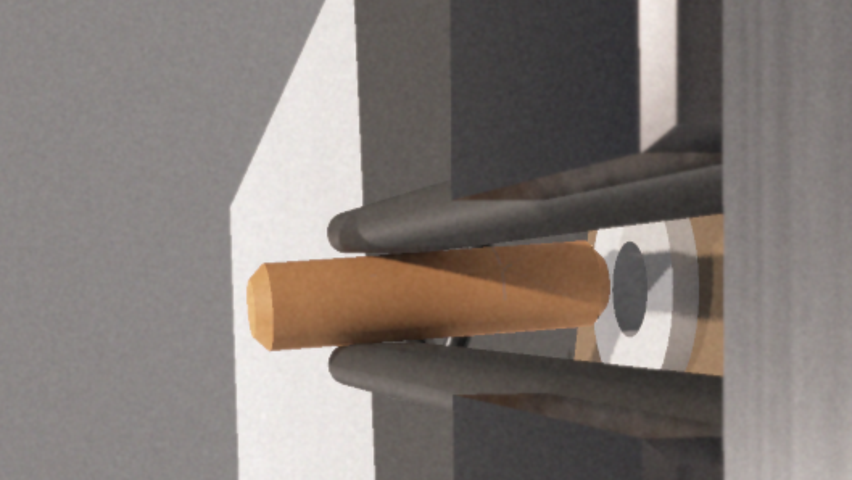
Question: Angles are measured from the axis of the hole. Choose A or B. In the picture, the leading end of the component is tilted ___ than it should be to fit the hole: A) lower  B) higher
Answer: B

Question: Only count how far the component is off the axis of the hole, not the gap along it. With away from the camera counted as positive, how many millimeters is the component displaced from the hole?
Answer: 3.2 mm

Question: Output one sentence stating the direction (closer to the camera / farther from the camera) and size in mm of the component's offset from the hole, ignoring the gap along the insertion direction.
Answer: The component is 3.2 mm farther from the camera.

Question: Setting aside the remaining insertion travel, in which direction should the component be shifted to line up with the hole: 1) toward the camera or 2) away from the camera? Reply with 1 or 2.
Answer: 1

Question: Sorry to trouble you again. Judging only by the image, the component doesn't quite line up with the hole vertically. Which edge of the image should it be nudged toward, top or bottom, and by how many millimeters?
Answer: Bottom, 0.7 mm

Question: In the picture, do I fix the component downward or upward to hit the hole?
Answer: Fix it downward in the picture.
